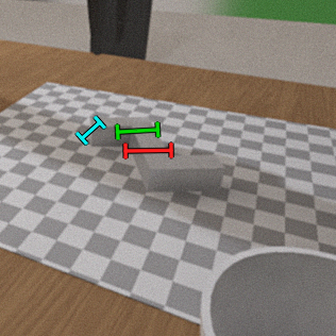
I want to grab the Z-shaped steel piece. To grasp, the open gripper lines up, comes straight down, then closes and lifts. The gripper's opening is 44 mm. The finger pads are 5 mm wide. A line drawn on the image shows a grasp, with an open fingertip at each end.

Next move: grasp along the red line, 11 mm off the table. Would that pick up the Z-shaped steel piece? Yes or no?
Yes
